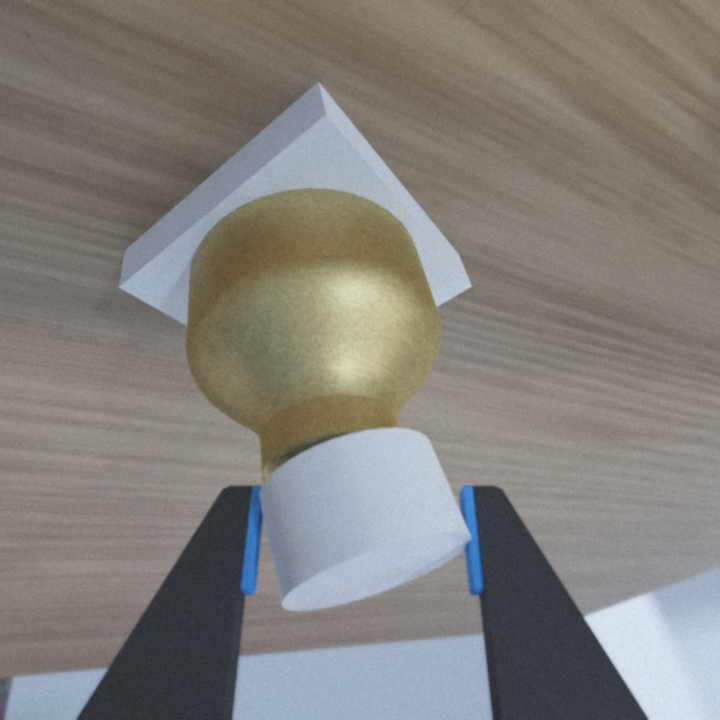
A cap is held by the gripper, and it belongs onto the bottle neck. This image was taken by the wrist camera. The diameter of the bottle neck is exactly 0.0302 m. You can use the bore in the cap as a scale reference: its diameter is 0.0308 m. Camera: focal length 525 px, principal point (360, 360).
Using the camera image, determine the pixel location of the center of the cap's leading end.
(347, 474)
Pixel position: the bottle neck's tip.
(335, 472)
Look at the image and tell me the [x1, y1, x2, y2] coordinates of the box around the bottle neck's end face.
[265, 436, 403, 501]
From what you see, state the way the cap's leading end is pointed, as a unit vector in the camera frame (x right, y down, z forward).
[-0.30, -0.79, 0.54]
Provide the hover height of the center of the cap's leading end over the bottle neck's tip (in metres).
0.003 m
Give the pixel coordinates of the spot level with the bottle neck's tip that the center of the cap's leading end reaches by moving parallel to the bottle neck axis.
(345, 461)
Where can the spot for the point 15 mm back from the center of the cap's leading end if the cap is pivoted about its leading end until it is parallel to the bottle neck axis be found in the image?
(359, 549)
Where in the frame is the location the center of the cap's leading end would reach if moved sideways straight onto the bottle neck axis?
(337, 484)
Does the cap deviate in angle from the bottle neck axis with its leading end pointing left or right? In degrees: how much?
left, 8 degrees
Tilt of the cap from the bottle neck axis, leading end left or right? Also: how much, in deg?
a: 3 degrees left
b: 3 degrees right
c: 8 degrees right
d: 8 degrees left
d
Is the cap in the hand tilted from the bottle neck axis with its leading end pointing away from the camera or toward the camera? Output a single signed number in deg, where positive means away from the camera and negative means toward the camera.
-3
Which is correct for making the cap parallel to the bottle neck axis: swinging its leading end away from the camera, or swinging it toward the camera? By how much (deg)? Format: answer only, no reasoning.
away, 3 degrees
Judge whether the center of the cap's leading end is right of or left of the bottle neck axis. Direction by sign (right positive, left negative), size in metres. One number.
0.002
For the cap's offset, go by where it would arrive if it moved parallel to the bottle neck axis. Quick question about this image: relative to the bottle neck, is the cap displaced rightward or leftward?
It's displaced rightward.
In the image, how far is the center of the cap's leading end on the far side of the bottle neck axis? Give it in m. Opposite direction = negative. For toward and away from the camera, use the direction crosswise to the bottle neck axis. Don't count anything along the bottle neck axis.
-0.004
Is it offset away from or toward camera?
Toward
